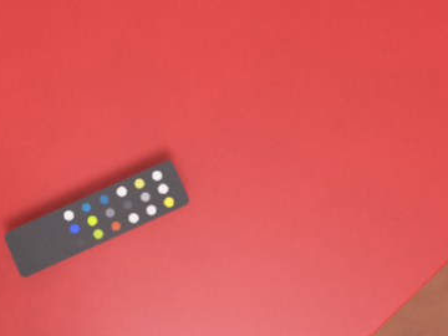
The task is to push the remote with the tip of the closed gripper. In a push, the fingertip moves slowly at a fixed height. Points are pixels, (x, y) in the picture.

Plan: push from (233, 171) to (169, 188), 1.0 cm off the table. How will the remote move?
It slides along with almost no turn.
